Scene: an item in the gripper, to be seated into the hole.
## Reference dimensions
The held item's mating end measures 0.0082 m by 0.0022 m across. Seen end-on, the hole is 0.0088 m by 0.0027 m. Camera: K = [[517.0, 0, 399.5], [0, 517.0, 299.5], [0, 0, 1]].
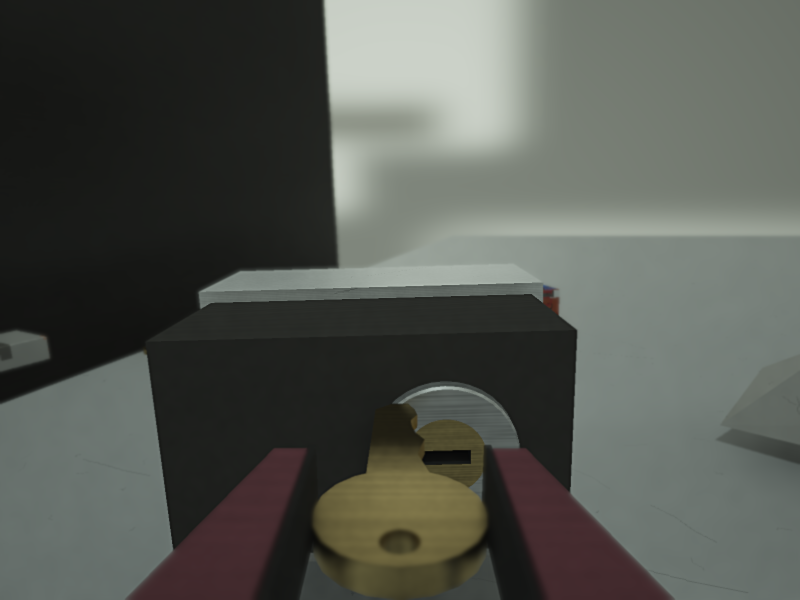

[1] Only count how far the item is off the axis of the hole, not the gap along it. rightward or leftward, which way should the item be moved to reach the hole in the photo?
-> rightward

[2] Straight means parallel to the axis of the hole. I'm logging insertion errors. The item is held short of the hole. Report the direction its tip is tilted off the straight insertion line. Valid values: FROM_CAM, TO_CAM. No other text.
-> FROM_CAM

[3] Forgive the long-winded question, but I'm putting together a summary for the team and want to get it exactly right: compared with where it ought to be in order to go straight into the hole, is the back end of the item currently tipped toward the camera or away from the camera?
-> Toward

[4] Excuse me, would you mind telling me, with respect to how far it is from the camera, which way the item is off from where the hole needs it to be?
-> Too near the camera
